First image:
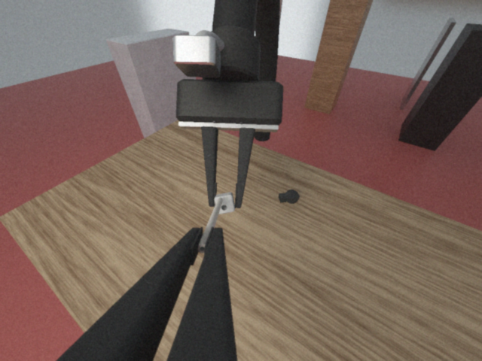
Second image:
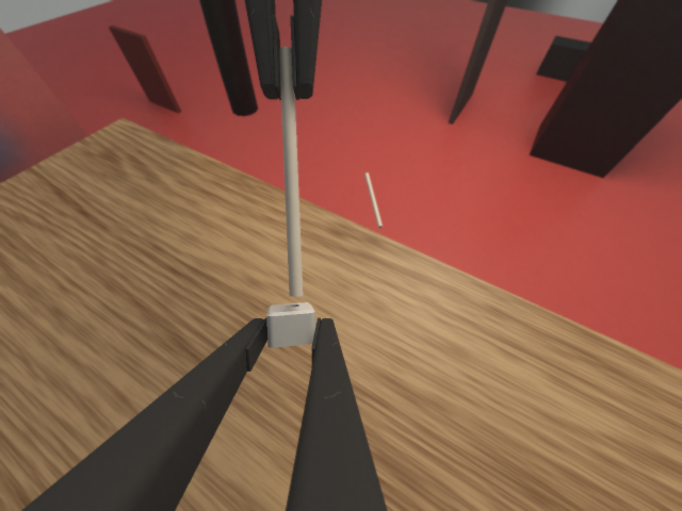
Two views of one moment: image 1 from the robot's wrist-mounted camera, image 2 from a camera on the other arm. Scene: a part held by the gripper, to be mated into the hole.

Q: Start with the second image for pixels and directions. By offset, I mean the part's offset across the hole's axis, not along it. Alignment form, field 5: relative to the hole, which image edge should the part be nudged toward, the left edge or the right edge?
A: Left edge
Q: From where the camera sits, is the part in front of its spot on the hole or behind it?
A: in front
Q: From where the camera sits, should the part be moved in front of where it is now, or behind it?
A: behind
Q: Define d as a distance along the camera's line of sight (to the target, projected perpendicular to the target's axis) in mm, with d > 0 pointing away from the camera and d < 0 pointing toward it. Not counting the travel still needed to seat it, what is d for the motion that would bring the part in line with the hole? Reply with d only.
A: 12
